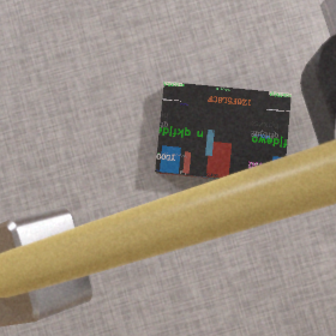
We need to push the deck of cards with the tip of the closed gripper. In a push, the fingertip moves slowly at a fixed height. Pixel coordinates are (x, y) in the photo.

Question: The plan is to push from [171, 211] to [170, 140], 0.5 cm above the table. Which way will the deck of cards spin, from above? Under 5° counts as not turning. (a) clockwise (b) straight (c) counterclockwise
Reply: a
